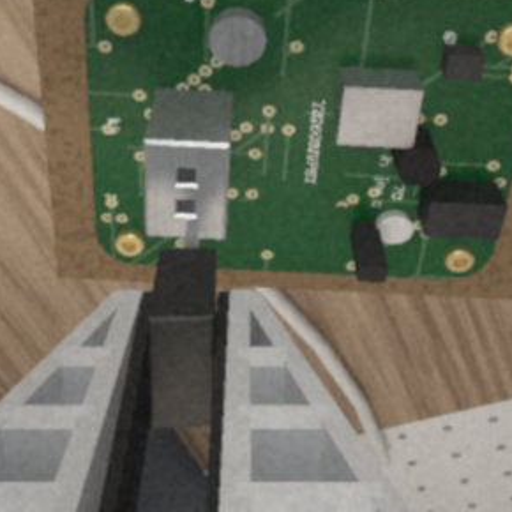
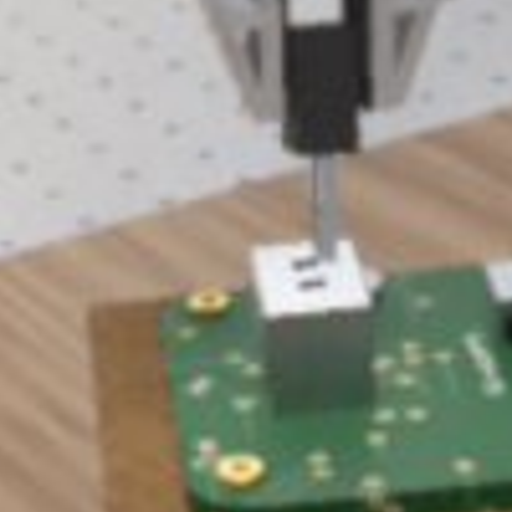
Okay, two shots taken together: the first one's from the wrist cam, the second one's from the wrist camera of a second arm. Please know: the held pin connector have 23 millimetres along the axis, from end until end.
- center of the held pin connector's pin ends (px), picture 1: (193, 244)
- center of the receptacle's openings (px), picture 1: (186, 193)
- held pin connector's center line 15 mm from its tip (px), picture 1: (186, 318)
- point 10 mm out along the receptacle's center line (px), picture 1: (177, 254)
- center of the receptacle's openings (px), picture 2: (309, 273)
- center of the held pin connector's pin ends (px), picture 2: (326, 260)
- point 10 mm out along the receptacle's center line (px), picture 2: (304, 181)
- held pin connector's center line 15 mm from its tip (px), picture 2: (318, 108)
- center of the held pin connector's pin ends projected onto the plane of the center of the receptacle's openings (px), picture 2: (328, 292)
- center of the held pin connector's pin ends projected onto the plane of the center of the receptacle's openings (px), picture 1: (195, 223)
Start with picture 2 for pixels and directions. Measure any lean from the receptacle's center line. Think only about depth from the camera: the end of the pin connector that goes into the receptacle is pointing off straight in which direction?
Toward the camera
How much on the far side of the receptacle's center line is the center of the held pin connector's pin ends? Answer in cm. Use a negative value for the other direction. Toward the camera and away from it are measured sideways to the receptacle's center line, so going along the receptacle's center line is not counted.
-0.49
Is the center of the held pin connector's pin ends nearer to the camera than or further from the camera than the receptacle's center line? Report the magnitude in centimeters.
0.49 cm nearer
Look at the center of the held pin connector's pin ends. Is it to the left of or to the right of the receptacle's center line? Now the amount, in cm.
0.18 cm right
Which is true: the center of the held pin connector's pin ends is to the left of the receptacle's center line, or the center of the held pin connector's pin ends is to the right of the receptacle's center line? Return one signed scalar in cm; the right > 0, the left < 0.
0.18
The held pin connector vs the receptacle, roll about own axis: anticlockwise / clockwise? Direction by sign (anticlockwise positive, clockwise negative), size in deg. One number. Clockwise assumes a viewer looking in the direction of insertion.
3
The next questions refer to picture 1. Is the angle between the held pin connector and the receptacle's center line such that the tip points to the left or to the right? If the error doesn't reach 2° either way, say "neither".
neither
